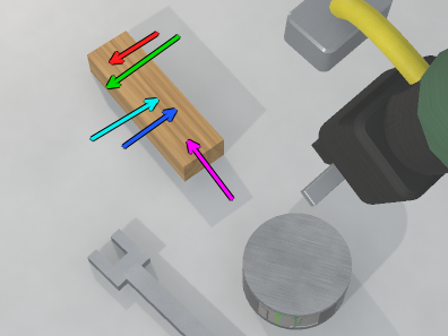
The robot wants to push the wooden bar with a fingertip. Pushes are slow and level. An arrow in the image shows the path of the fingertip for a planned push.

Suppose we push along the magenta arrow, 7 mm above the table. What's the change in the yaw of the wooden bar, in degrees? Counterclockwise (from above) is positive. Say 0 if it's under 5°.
0
